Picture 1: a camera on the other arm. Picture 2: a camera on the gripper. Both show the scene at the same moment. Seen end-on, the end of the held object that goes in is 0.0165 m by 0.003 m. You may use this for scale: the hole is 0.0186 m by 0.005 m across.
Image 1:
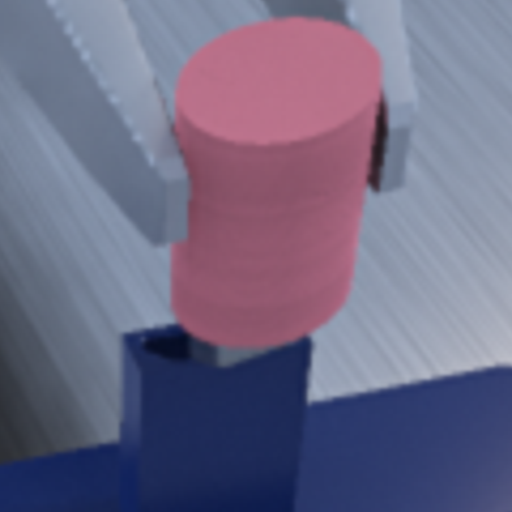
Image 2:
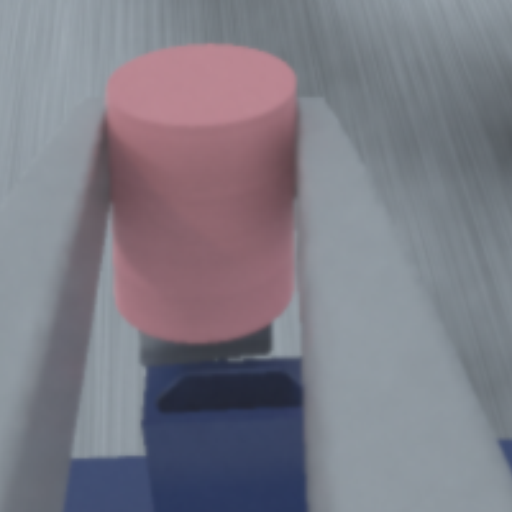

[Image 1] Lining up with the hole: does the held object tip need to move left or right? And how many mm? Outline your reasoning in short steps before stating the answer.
Tip at (256, 345), hole at (217, 338)
Gap along the axis ≈ 1.3 mm
Pushed straight in, it lands at (255, 354)
Its miss has a component of 39.3 px right
Scale that way ≈ 8.15 px/mm
Offset = 39.3 / 8.15 = 4.8 mm
Answer: left, 4.8 mm
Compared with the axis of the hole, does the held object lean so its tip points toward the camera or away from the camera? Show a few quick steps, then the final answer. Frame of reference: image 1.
If it were straight, the held object would be seen about 52° from end-on
It's seen about 43° from end-on
Its top leans 52 - 43 = 9° toward the camera, so its tip points away from the camera
Answer: away
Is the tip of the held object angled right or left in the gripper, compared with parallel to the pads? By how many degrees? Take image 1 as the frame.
0 deg
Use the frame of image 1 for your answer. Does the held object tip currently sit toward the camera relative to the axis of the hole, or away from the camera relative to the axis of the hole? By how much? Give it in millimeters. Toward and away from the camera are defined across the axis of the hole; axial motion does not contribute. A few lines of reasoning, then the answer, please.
Image 1: tip at (256, 345), hole at (217, 338)
Image 2: tip at (205, 352), hole at (233, 389)
Let g be the gap along the axis, d the offset away from image 1's camera, and s the offset to the right in image 1
s ≈ 4.8 mm
In image 1 it looks -0.7 mm out along the axis: 0.8 g + 0.61 d - 0.01 s = -0.7
In image 2 it looks 4.5 mm out along the axis: 0.61 g - 0.7 d + 0.36 s = 4.5
Solving: g = 1.3 mm, d = -2.8 mm
Answer: toward, 2.8 mm
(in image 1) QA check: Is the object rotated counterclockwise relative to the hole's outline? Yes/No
Yes
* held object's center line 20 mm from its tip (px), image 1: (267, 217)
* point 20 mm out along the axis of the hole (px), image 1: (226, 192)
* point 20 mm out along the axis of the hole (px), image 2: (221, 271)
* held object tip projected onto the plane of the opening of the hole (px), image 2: (206, 359)
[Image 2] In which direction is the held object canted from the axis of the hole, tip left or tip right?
left
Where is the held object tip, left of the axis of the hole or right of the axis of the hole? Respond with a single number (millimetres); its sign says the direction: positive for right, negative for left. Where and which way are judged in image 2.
-2.9
